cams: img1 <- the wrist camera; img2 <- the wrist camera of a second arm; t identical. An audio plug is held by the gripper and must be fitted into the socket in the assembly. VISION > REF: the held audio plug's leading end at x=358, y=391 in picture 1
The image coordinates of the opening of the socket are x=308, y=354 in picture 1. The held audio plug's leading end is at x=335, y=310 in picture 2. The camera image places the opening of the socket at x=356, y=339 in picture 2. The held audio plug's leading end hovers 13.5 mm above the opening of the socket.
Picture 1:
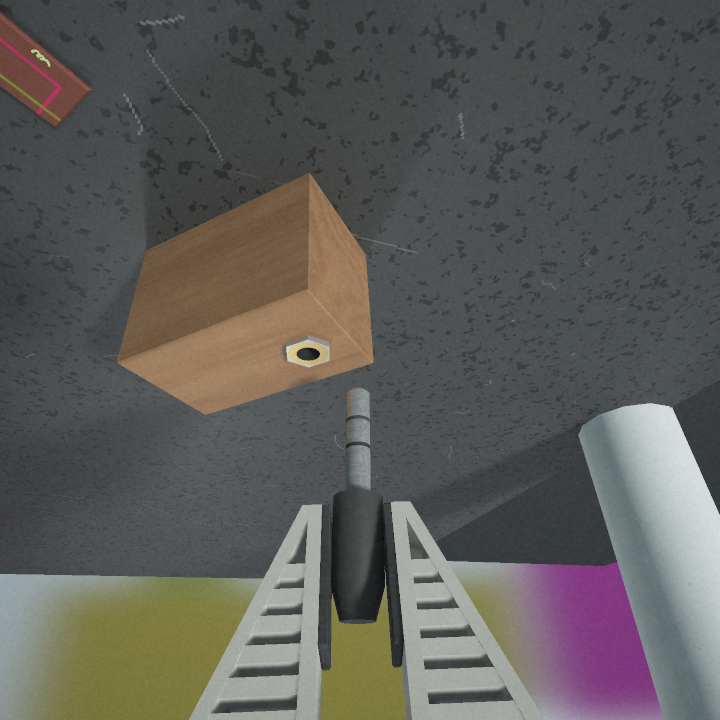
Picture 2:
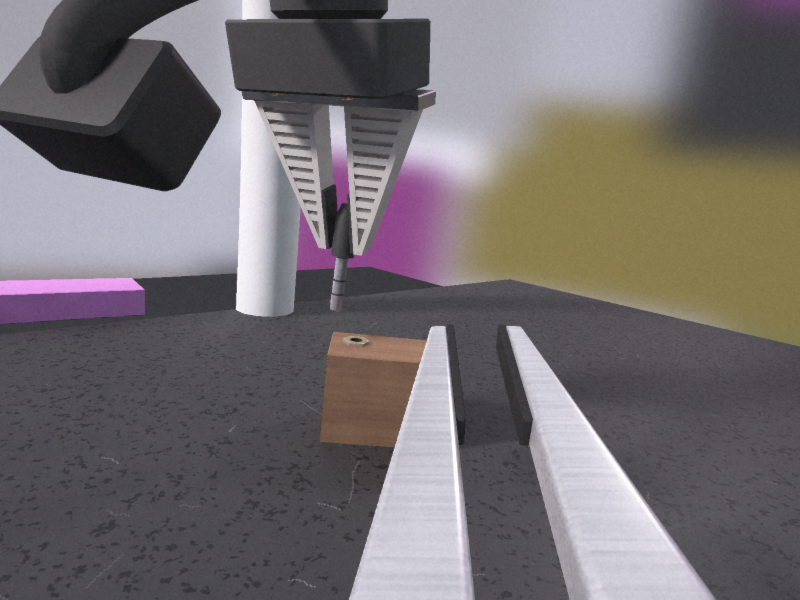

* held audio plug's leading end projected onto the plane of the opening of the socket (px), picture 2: x=333, y=334
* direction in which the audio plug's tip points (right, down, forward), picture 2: [-0.16, 0.96, 0.23]
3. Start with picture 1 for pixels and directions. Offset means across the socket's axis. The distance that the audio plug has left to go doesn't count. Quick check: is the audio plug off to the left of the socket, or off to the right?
It's off to the right.
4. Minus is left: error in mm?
14 mm
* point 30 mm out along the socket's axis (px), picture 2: x=361, y=285
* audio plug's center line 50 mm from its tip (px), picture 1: x=357, y=586
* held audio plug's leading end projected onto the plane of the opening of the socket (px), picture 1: x=356, y=351
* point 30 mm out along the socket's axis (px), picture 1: x=307, y=449
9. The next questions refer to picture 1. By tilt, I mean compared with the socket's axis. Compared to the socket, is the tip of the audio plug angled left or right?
Right.
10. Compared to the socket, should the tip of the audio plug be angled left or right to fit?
Left.
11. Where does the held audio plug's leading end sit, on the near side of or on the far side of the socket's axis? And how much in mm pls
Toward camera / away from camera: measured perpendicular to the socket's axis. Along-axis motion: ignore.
near side, 1 mm
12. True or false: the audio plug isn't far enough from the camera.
True
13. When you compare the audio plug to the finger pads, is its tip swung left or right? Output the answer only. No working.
right
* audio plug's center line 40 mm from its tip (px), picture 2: x=345, y=237
